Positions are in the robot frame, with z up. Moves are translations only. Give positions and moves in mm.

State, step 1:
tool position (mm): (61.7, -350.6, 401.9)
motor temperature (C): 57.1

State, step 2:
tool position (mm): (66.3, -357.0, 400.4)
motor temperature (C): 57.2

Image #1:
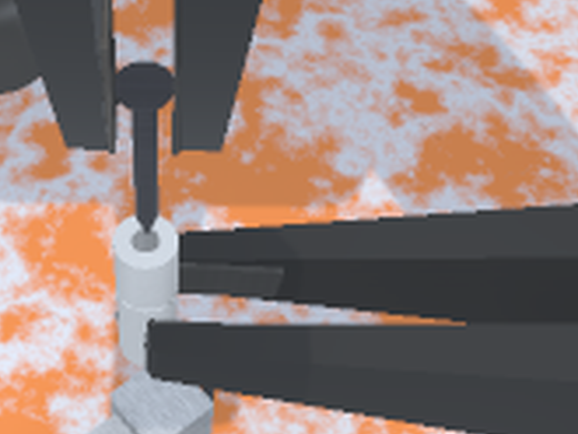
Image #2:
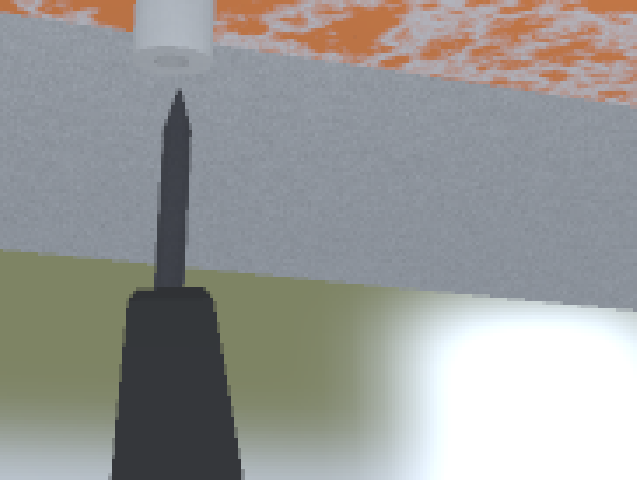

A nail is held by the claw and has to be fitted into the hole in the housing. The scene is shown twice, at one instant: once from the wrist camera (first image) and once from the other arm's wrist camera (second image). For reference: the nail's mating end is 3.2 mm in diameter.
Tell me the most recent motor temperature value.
57.2 C

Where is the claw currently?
(66.3, -357.0, 400.4)

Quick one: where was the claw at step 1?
(61.7, -350.6, 401.9)
